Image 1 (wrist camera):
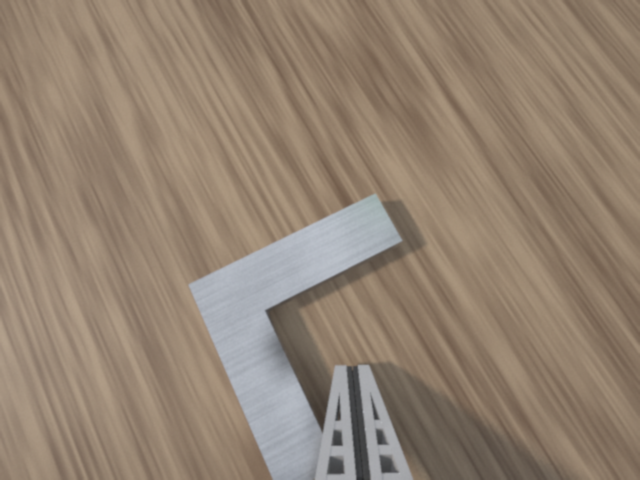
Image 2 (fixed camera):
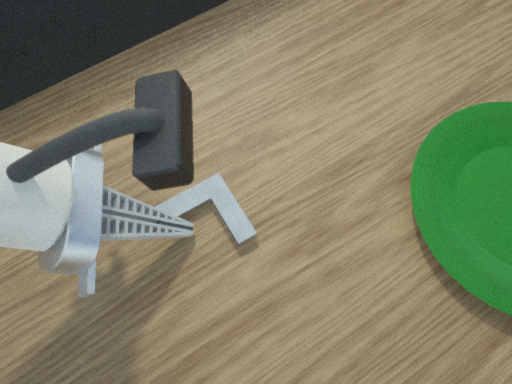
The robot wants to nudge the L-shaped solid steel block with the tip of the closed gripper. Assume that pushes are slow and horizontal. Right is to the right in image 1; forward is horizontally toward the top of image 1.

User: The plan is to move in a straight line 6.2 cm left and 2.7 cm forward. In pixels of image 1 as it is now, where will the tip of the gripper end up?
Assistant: (173, 293)

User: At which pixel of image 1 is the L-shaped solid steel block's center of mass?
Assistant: (287, 318)

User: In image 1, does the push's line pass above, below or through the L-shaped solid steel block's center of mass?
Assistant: Below it

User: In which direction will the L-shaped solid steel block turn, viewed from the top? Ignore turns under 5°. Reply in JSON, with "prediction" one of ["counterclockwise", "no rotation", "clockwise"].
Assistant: {"prediction": "clockwise"}
